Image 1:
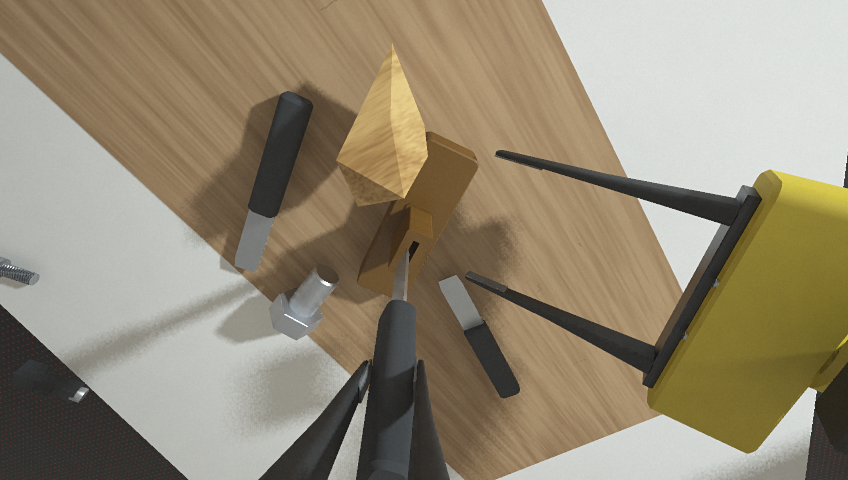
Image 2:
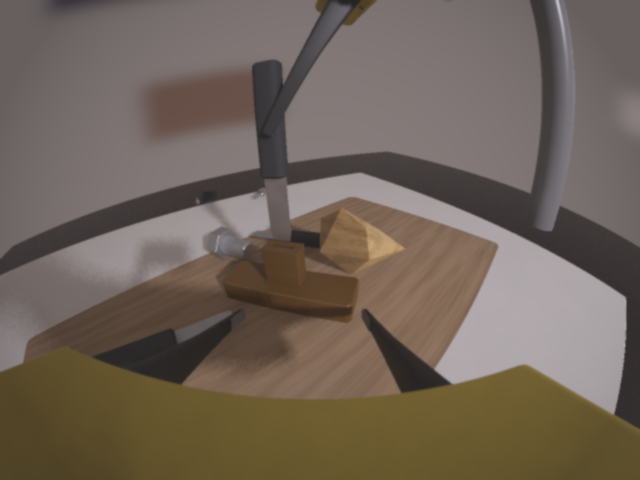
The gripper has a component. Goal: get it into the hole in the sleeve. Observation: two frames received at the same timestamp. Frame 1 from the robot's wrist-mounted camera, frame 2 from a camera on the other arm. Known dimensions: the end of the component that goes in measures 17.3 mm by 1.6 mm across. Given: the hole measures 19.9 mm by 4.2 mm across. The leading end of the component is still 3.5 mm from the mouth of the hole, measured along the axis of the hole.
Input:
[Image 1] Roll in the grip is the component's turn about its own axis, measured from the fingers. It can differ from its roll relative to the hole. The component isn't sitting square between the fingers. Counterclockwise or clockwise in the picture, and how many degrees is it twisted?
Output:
Clockwise, 26.6°

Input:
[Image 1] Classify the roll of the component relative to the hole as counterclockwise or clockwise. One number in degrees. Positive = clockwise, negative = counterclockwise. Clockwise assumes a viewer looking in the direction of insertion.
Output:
0.0

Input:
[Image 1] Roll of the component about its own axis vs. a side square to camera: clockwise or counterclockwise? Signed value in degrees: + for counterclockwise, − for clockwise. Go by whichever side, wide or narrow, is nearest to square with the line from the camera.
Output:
-20.1

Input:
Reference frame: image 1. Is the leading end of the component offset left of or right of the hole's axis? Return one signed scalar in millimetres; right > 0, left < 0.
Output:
-4.2

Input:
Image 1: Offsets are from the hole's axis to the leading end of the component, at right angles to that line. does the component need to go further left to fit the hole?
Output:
no

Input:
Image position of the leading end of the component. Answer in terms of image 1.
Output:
(402, 257)

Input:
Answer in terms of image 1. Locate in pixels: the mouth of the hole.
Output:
(409, 254)

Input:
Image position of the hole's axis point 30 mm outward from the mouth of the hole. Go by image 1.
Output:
(407, 283)

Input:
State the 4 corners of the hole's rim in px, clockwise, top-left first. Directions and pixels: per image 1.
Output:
(413, 240), (419, 243), (406, 268), (399, 266)

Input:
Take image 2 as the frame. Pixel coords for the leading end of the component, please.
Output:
(281, 240)

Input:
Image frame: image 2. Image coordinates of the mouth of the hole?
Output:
(282, 246)

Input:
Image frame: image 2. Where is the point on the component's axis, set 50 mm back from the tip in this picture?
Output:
(275, 179)

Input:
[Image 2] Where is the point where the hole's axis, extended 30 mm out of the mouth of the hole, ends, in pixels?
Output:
(278, 211)

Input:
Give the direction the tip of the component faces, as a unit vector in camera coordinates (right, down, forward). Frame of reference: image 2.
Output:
[0.04, 0.88, 0.48]

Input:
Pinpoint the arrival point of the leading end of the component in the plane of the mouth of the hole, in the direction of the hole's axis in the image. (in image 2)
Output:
(282, 243)

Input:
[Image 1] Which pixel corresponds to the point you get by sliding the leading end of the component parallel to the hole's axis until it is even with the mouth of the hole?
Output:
(402, 254)
